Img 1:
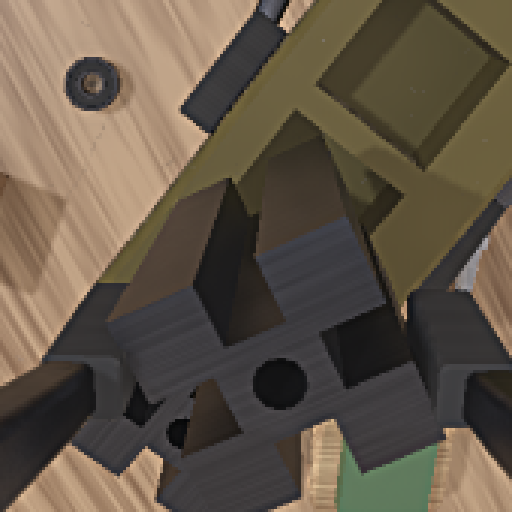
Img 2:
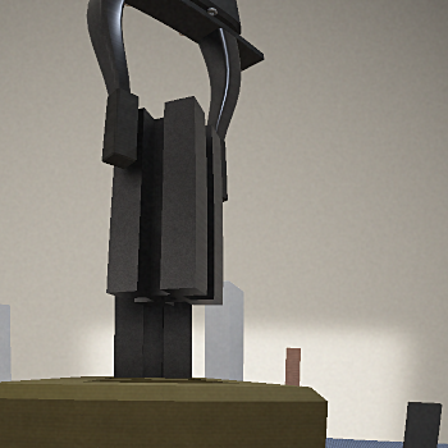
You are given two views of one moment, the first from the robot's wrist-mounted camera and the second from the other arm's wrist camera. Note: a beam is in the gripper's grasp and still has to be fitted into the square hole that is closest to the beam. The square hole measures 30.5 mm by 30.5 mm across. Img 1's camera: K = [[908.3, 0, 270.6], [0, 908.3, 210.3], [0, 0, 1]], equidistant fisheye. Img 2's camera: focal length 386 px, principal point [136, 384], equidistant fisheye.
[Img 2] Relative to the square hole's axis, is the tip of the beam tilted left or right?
Left
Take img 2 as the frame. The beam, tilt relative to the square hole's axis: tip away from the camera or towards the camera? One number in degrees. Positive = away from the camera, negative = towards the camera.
1
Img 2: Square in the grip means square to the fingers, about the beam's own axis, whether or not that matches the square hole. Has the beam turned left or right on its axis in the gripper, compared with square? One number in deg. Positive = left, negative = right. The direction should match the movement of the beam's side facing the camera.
-26
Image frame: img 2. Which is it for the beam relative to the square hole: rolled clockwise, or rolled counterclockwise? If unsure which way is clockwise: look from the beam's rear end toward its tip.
Clockwise
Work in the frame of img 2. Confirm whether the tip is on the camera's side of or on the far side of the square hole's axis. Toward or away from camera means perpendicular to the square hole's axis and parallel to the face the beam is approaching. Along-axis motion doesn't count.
Far side
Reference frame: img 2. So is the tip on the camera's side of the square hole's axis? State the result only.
No
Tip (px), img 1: [283, 238]
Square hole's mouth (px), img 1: [306, 206]
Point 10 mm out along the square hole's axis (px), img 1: [308, 217]
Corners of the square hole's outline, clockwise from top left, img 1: [295, 109], [404, 195], [317, 299], [209, 217]
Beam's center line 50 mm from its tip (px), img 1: [281, 326]
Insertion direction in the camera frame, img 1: [0.01, -0.24, 0.97]
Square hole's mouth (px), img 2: [154, 378]
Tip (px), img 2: [167, 298]
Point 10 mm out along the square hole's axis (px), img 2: [154, 347]
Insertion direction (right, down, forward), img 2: [-0.01, 1.00, 0.03]
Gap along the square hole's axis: 27 mm
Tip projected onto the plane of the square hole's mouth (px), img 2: [167, 378]
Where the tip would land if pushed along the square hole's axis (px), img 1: [282, 204]
